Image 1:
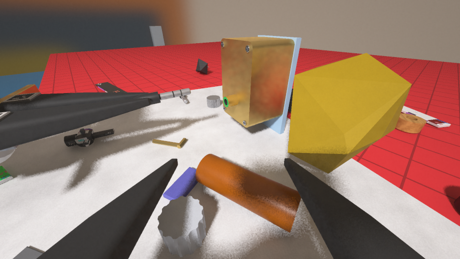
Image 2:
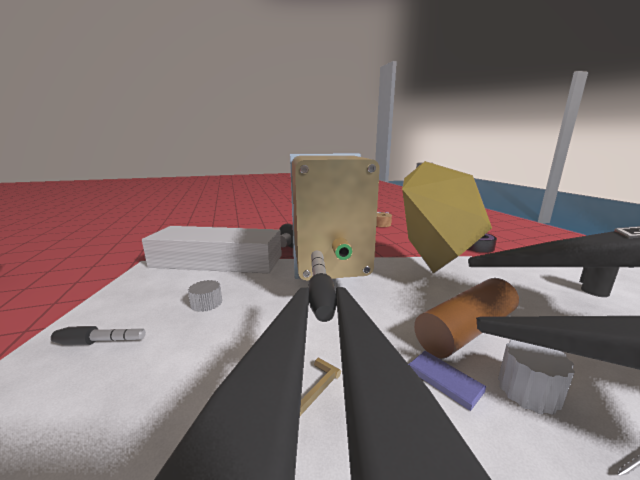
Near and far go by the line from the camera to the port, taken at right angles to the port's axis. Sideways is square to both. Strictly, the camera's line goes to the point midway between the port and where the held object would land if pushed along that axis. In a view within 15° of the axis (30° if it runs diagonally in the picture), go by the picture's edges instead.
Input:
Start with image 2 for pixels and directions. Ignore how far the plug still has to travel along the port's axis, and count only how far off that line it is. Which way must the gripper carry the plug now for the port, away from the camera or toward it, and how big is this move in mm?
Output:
Away from the camera, 19 mm.

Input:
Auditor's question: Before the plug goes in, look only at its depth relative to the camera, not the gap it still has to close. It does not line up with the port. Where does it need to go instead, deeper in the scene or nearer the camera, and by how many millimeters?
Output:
Deeper in the scene, 19 mm

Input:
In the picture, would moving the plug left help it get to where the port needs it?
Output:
No

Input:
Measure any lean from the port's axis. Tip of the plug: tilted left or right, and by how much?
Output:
Right by 4°

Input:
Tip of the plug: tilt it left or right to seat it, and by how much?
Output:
Left by 4°

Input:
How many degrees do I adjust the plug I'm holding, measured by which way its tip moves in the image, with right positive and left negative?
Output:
-4°
